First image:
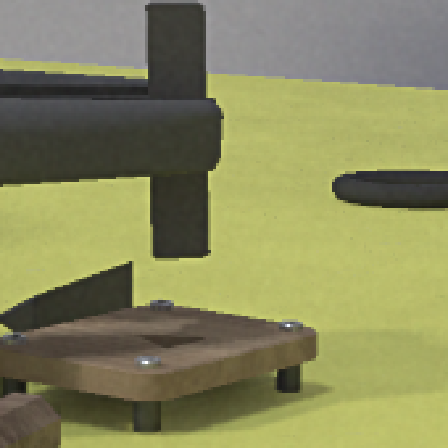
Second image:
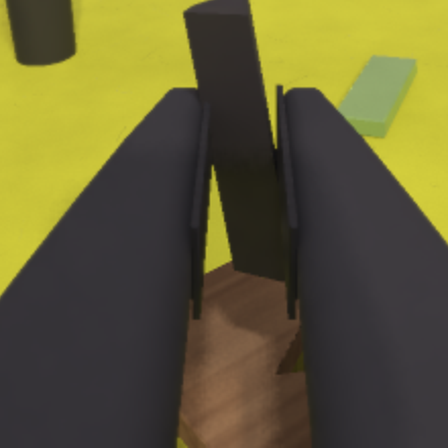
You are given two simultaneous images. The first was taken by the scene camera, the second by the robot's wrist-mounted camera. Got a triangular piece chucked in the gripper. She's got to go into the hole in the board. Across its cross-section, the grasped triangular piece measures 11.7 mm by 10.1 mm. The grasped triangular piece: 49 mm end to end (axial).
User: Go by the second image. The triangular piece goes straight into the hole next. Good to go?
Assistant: Not yet. Swing the triangular piece's top 5.6° right, pivoting on its bottom. Twist it 35.9° counterclockwise, as seen from its top. Shift the triangular piece 0.58 cm right and 0.25 cm towards the camera. Then push it straight in.
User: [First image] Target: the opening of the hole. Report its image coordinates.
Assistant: [170, 339]
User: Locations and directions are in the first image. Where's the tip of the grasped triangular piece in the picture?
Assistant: [175, 257]
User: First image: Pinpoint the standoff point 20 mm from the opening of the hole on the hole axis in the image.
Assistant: [173, 235]
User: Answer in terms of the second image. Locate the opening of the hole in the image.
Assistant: [313, 350]
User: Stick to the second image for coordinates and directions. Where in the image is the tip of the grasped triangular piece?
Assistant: [274, 268]
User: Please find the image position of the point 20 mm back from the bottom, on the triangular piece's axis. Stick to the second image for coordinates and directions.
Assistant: [255, 164]
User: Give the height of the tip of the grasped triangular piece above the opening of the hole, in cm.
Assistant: 1.47
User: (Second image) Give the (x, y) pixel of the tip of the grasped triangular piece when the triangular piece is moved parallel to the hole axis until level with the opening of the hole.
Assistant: [279, 341]
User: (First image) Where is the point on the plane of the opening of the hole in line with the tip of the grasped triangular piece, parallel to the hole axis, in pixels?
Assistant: [173, 333]
